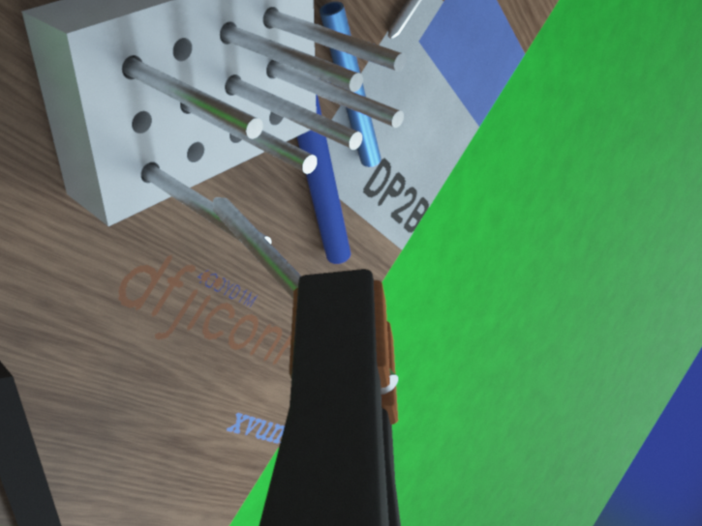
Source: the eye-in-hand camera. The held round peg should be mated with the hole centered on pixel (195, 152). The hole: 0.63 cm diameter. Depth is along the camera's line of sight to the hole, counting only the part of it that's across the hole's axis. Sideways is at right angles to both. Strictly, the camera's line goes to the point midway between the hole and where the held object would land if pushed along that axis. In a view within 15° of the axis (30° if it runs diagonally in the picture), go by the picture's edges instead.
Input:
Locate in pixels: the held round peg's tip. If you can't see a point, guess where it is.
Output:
[216, 200]
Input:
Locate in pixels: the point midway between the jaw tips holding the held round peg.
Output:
[344, 314]
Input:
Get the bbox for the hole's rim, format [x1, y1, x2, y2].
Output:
[186, 141, 204, 162]
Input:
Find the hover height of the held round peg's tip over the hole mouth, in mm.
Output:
34.9
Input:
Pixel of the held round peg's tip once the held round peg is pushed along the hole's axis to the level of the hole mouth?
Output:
[136, 150]
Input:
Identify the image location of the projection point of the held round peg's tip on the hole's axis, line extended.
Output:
[275, 198]
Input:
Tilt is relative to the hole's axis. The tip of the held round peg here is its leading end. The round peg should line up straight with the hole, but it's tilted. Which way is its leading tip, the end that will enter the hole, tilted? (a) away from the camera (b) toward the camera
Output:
a
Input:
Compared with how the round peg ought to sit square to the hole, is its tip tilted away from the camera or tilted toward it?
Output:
Away from the camera
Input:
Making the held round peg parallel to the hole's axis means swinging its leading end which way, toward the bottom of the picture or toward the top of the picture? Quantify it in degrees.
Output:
10° down
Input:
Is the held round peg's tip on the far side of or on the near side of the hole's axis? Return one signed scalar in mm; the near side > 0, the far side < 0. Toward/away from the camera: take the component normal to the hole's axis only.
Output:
18.5
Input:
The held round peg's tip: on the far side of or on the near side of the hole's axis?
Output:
Near side
